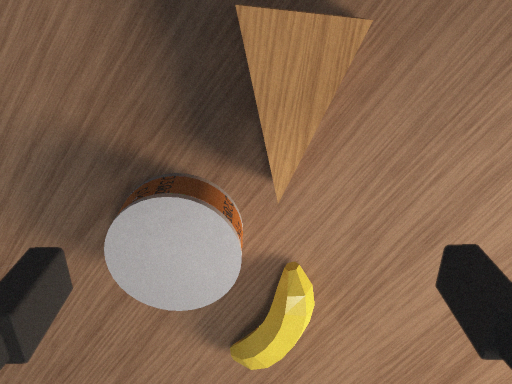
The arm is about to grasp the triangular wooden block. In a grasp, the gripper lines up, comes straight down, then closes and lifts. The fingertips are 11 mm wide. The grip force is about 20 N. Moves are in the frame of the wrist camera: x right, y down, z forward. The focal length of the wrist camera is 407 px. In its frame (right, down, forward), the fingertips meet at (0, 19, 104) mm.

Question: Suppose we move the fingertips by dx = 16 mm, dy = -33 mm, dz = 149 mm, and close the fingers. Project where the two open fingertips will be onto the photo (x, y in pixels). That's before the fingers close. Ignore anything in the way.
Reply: (205, 170) and (357, 169)

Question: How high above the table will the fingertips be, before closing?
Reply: 13 mm

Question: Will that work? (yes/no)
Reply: yes
